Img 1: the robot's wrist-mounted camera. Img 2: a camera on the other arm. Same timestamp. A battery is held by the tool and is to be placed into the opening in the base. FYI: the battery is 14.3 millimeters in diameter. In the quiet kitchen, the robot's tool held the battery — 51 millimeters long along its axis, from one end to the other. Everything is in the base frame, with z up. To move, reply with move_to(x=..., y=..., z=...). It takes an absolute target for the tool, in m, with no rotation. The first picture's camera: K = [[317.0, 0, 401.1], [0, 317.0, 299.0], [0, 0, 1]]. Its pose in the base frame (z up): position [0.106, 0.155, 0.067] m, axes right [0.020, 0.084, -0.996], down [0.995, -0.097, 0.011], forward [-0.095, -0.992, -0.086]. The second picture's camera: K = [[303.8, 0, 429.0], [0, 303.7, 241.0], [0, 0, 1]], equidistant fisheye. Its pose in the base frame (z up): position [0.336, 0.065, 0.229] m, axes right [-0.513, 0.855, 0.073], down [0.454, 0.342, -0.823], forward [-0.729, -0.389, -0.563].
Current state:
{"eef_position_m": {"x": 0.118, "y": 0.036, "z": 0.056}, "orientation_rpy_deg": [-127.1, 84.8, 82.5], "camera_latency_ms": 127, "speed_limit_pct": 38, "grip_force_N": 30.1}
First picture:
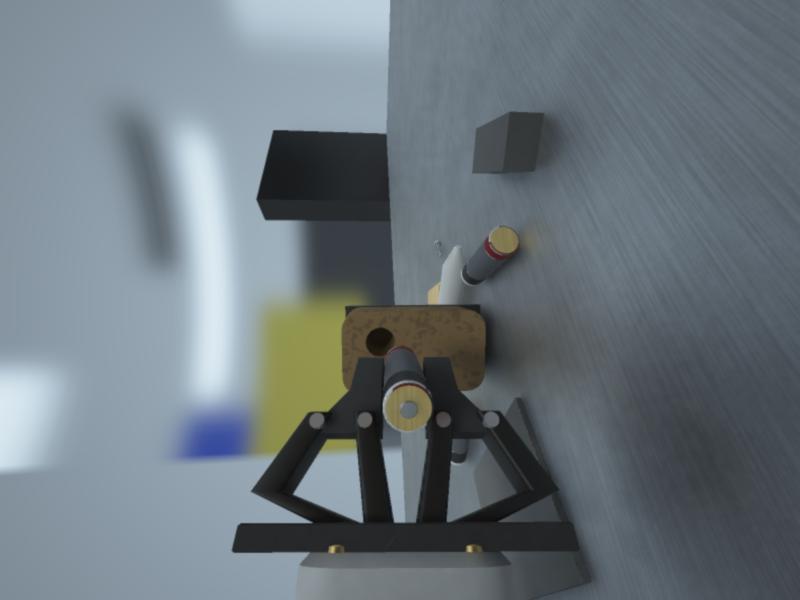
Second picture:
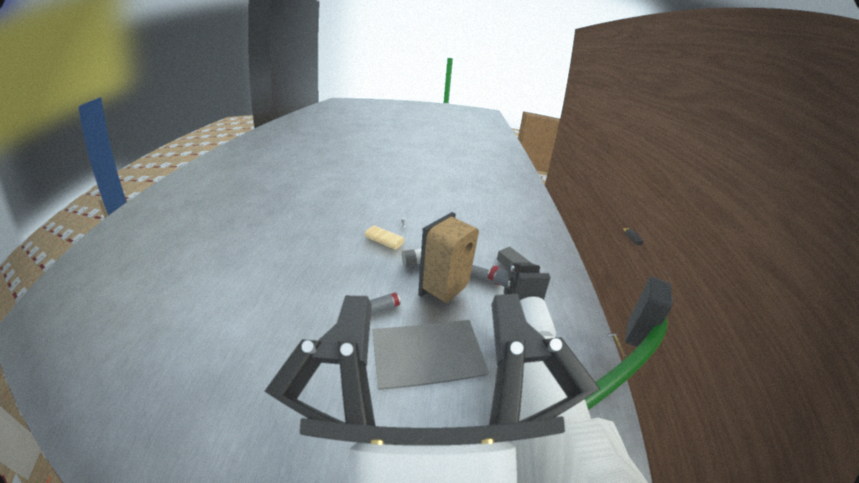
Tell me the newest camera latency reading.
127 ms
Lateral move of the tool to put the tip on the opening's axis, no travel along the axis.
move_to(x=0.115, y=0.036, z=0.064)
